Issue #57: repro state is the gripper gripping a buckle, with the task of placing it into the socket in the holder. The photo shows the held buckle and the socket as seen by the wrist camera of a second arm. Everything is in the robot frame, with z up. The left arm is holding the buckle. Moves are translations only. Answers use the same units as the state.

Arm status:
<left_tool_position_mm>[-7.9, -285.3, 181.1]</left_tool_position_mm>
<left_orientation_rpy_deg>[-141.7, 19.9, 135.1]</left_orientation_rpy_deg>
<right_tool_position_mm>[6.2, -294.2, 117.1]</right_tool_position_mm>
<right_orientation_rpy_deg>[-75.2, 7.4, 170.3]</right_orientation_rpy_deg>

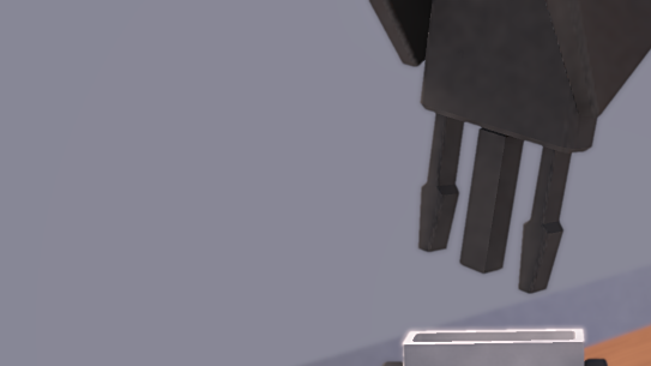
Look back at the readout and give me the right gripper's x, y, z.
[6.2, -294.2, 117.1]
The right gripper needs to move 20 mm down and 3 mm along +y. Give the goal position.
[6.2, -291.2, 97.1]
